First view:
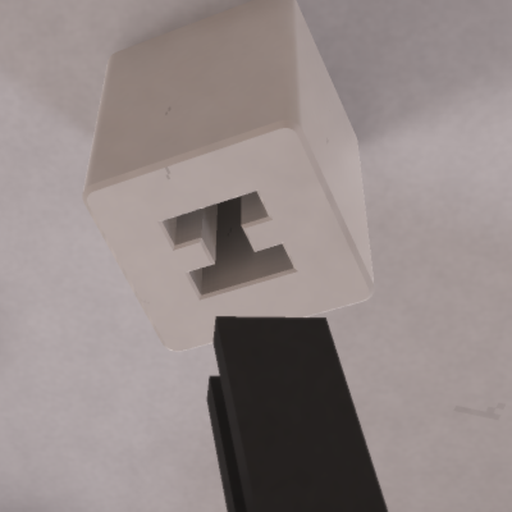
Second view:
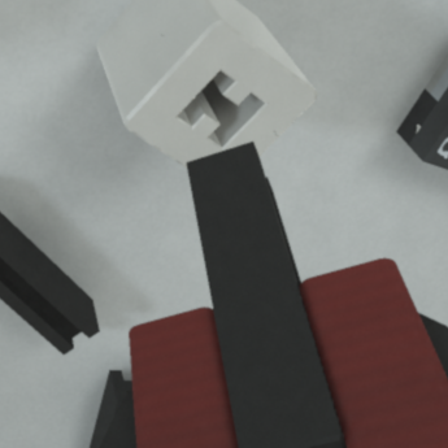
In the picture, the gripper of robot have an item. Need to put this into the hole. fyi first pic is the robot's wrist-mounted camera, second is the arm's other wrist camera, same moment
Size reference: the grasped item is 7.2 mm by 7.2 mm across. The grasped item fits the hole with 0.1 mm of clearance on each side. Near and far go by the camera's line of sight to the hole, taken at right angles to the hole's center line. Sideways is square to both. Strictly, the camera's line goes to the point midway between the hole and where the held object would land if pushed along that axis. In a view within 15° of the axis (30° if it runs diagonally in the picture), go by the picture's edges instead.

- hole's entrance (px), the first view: (227, 246)
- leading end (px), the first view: (264, 357)
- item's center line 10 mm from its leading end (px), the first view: (290, 461)
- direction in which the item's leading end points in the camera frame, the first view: [0.05, -0.52, 0.85]
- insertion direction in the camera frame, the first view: [0.19, -0.53, 0.82]
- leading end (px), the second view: (229, 175)
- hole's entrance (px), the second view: (221, 110)
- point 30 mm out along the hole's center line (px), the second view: (319, 282)
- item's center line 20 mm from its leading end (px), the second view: (266, 322)
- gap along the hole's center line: 12.0 mm
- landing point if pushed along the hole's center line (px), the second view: (200, 118)
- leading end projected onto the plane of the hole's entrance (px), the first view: (263, 252)
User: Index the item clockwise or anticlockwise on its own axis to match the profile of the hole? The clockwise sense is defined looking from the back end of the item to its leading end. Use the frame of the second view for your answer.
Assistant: anticlockwise
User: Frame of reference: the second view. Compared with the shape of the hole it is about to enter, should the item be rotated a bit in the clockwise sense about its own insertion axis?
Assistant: No
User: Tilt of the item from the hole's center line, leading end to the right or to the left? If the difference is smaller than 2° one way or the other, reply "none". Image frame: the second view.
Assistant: right
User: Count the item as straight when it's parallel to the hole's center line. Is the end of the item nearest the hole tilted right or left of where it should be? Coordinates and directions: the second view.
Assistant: right
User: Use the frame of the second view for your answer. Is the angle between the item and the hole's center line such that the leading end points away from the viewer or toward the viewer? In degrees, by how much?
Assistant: 1° toward
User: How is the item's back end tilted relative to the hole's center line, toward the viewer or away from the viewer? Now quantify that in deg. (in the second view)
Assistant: 1° away
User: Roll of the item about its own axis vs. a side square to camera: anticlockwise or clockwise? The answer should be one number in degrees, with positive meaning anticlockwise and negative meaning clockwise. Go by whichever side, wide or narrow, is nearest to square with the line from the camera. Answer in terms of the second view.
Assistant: 7
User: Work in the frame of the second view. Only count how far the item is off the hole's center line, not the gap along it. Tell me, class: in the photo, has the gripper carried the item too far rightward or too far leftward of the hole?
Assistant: It has carried it too far leftward.
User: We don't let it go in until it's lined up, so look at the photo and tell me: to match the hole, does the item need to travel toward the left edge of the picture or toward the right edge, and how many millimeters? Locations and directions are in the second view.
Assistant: Toward the right edge, 2.6 mm
